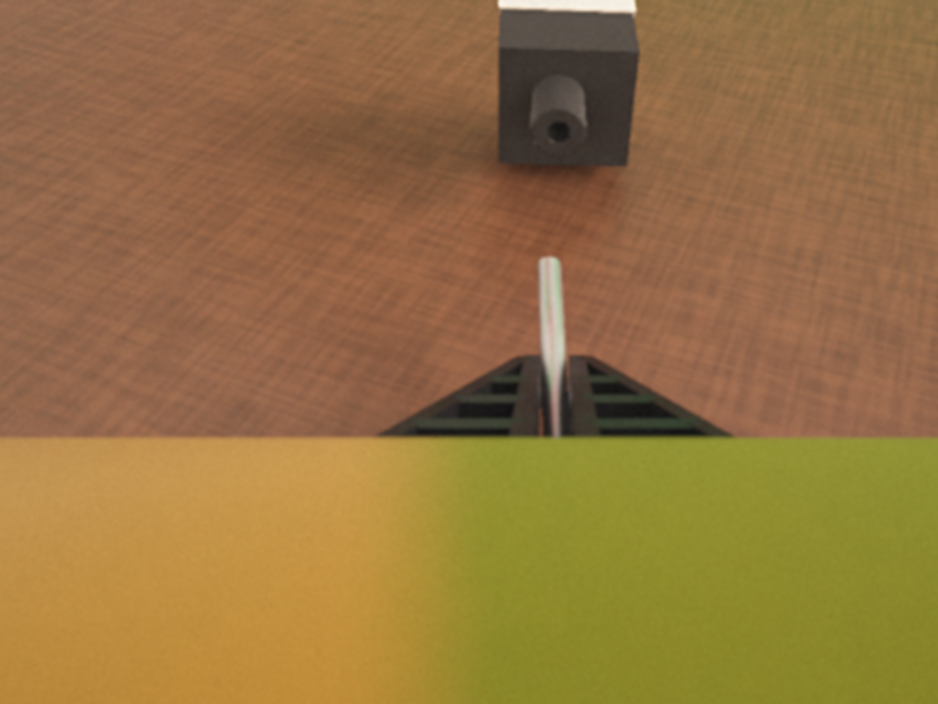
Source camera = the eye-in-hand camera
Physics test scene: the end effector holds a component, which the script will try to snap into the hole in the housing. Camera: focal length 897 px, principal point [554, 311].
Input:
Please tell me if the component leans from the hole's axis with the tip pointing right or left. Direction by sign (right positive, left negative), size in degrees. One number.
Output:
-1.5

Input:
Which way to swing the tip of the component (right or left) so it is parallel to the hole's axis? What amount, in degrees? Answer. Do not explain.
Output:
1.5 degrees right
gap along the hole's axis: 36.6 mm
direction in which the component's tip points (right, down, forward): [-0.04, -0.71, 0.71]
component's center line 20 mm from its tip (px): [552, 349]
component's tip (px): [548, 266]
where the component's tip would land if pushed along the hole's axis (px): [548, 153]

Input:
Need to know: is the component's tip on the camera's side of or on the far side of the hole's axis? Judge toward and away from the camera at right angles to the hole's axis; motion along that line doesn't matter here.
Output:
far side

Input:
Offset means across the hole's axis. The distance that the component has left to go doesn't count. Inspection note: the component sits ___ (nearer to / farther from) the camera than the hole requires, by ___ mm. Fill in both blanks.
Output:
Farther from, 4.9 mm

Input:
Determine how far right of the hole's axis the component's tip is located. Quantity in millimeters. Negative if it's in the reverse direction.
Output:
-2.2

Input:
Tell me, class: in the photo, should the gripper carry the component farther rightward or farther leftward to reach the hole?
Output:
It should carry it farther rightward.

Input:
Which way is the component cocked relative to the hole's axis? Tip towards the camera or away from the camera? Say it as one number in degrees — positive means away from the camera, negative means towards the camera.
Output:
-2.6

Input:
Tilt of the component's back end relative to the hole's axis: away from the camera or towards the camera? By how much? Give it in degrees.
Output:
2.6 degrees away
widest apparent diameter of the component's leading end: 24 px
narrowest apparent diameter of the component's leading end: 17 px
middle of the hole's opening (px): [558, 132]
